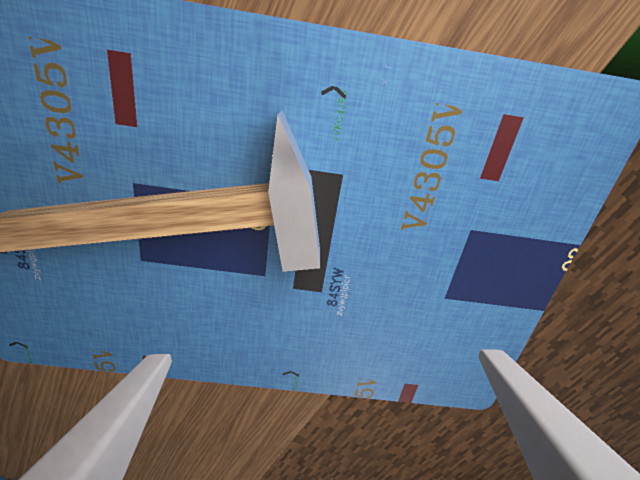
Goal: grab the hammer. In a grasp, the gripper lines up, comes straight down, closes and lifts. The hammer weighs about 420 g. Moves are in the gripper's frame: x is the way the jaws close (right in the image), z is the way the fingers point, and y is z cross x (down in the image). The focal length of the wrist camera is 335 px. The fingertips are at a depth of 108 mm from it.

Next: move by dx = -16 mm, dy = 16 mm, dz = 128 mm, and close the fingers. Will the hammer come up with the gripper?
Yes.
